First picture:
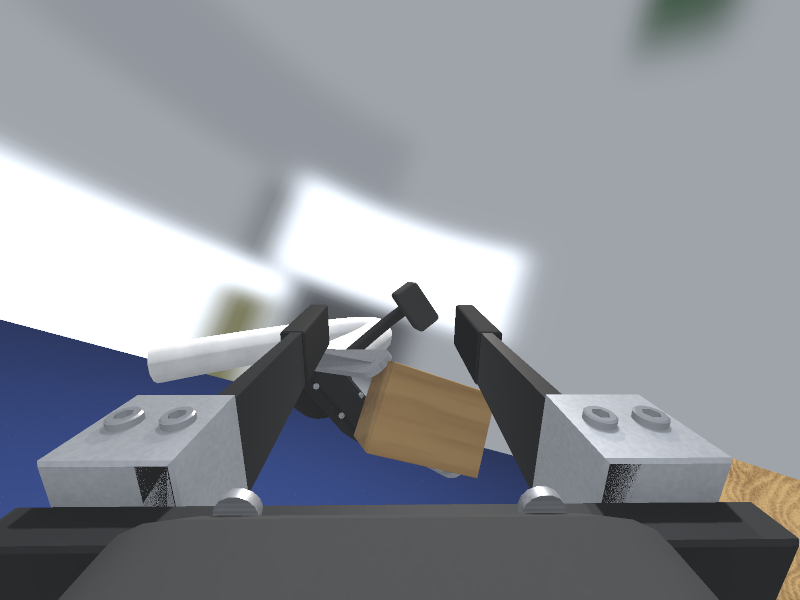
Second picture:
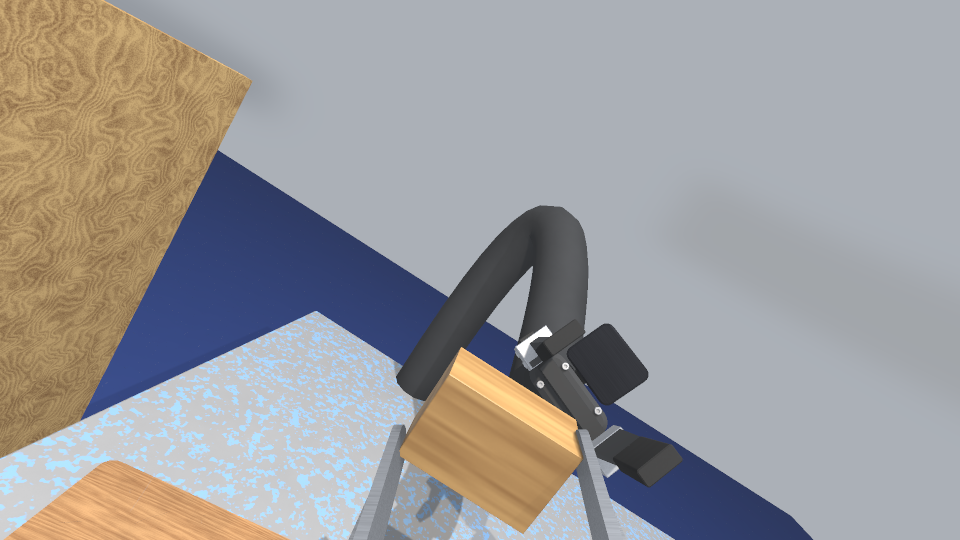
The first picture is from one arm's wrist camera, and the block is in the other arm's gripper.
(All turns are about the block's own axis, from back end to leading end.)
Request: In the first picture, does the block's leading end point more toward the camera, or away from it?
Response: toward
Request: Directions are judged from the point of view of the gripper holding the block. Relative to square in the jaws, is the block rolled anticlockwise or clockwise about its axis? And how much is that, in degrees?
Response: 31° clockwise
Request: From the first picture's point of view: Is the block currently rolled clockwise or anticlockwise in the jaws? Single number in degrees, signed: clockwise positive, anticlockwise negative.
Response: -31
